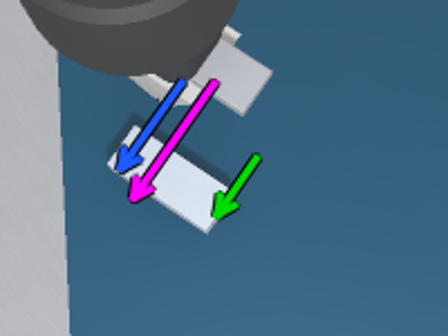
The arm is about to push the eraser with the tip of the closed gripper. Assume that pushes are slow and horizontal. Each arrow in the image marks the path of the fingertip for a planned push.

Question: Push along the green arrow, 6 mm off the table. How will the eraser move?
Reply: It slides, and turns clockwise by about 30° (seen from above).
